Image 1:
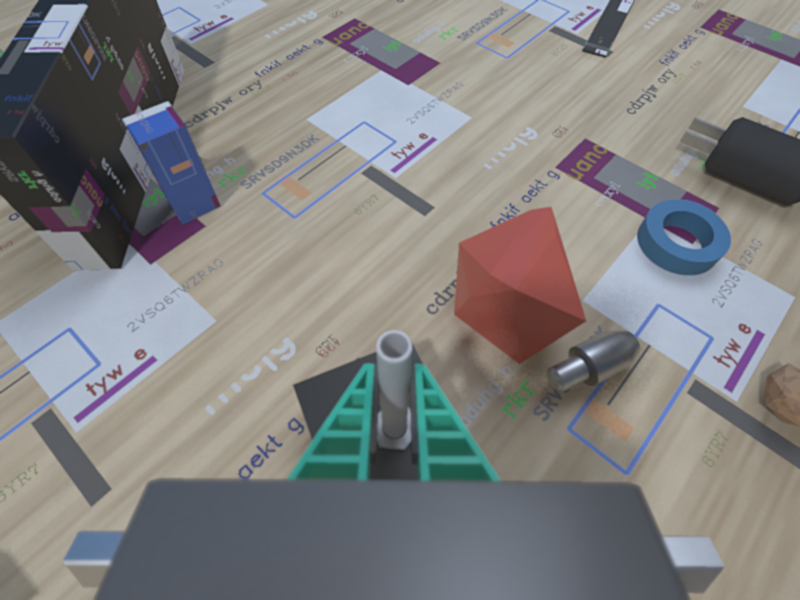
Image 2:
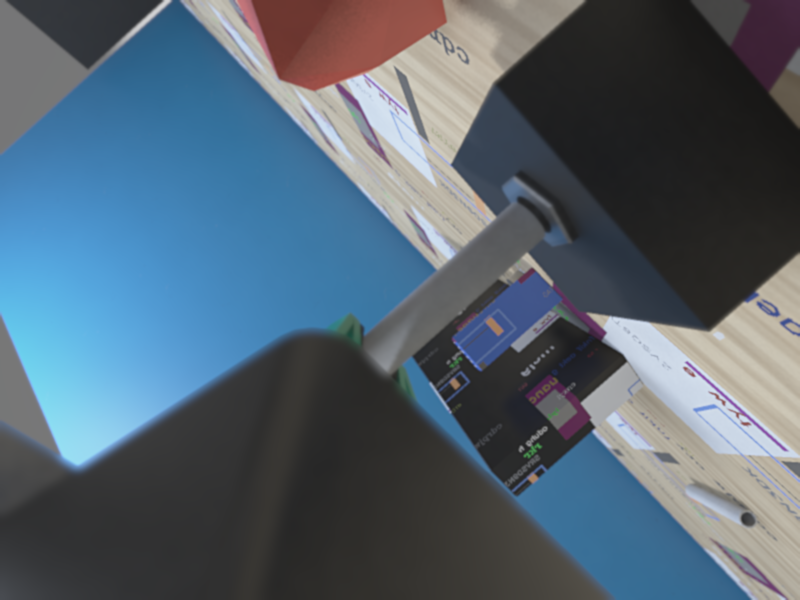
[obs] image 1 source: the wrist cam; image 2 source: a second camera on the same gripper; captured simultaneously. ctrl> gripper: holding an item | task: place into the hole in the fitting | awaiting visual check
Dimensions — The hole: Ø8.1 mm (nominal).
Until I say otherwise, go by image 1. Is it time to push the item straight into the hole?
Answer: Yes. It's lined up and straight, so slide it straight in.
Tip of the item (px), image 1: [394, 425]
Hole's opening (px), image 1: [394, 426]
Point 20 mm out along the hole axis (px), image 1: [394, 404]
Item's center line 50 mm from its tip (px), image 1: [394, 358]
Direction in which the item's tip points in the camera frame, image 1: [0.00, 0.53, 0.85]
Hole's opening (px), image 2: [533, 214]
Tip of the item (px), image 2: [528, 220]
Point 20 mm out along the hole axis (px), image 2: [443, 294]
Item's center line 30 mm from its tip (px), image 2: [393, 341]
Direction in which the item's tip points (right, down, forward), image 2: [0.74, -0.67, -0.01]
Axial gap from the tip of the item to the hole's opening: 1.3 mm
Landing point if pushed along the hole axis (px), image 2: [534, 214]
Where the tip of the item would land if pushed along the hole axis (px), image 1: [394, 426]
